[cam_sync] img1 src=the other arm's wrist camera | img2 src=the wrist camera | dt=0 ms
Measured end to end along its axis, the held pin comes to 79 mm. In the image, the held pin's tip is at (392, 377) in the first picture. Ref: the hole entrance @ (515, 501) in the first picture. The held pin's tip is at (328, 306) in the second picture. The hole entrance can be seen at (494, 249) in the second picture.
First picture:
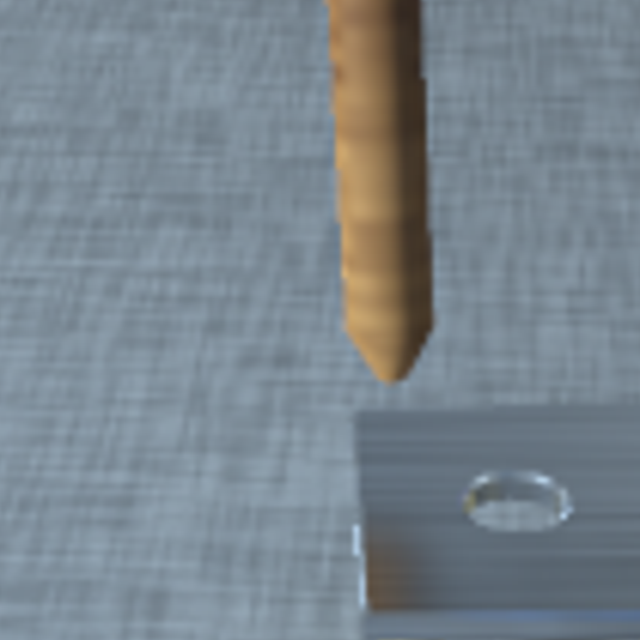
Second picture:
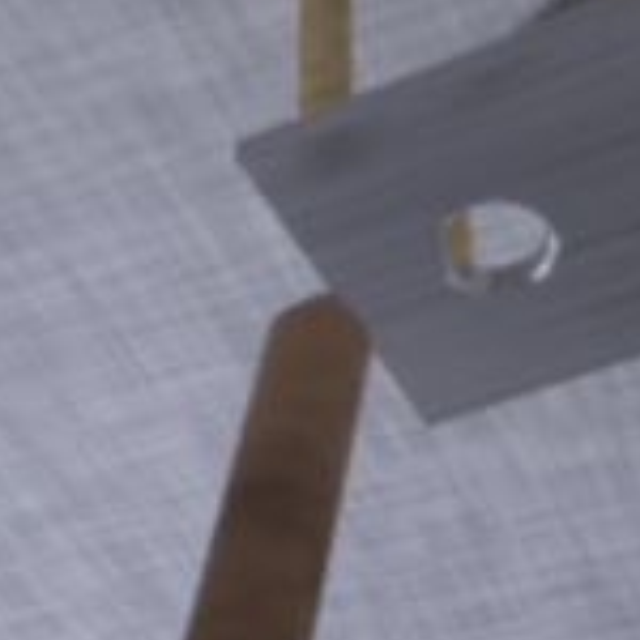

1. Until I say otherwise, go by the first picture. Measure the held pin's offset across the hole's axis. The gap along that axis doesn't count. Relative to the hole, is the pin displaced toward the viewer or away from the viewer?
Away from the viewer

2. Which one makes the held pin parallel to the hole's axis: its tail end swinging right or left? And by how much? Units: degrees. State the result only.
right, 4°

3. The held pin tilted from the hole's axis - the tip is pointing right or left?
right

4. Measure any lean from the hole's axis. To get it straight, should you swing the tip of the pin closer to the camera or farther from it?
farther

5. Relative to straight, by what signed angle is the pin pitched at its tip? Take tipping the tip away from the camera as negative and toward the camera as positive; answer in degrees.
+11°

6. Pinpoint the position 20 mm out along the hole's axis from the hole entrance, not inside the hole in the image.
(527, 322)

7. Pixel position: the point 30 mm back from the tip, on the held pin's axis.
(378, 73)

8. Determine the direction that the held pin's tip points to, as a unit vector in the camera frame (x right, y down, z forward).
[0.08, 0.90, 0.44]

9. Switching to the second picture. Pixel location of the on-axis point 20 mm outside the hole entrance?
(508, 422)

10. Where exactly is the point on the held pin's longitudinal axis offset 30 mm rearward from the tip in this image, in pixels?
(268, 556)

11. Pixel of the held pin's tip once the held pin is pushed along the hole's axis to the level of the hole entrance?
(328, 230)

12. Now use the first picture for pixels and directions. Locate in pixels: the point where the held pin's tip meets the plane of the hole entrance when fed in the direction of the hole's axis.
(390, 456)

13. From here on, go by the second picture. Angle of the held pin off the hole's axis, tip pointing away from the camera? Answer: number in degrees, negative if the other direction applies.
9

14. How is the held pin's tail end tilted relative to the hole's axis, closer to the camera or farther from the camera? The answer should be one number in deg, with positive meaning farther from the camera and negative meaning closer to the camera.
-9
